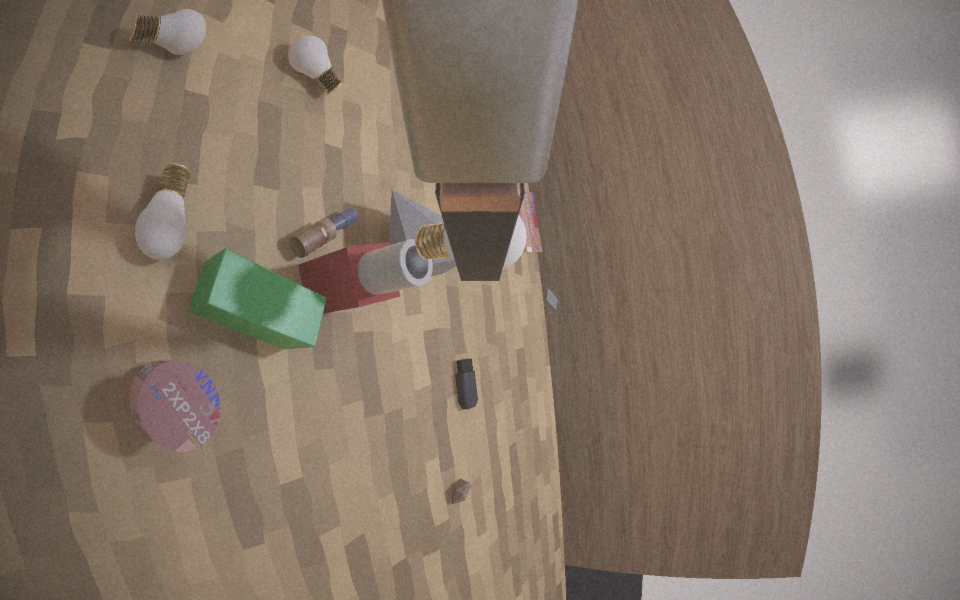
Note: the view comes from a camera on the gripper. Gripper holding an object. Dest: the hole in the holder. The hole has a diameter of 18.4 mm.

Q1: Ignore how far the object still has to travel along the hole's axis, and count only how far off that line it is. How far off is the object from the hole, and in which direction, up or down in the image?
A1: 8.8 mm up
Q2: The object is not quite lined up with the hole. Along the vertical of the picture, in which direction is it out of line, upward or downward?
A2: Upward
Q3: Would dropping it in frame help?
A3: Yes
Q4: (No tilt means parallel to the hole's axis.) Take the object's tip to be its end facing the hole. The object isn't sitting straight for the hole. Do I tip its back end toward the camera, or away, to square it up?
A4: Toward
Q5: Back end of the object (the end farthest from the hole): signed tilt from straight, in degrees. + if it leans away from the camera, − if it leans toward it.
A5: 2.7°
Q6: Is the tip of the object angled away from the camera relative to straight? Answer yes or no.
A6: no
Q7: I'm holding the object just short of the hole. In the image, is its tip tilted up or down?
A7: Up
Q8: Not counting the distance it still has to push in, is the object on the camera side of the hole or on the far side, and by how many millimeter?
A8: On the camera side, 16.1 mm.
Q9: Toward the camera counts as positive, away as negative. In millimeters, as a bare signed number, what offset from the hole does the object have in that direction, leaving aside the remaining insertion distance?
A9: 16.1
